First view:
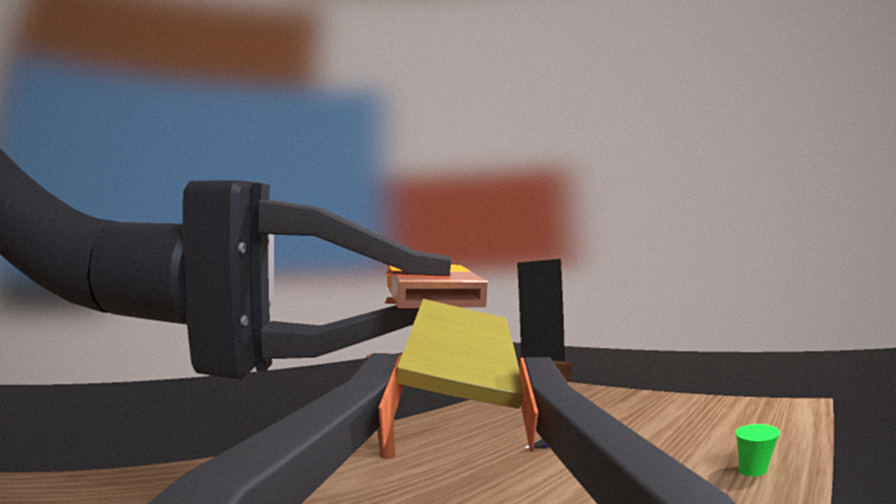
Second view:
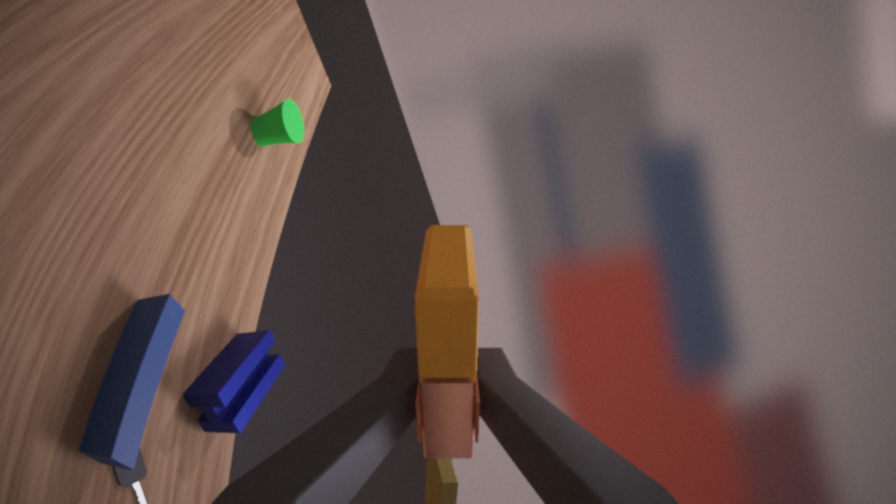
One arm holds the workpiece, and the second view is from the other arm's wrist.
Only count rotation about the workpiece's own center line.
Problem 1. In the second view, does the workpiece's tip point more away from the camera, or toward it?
toward
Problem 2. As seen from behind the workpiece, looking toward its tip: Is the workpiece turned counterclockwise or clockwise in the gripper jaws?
clockwise
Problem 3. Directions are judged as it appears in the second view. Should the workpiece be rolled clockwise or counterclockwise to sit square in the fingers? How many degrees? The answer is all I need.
11.8 deg clockwise
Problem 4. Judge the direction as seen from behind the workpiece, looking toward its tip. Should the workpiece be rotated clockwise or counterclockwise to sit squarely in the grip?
counterclockwise
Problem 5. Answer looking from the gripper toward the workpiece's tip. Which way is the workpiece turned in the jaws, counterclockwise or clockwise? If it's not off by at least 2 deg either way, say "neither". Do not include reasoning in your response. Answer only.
clockwise
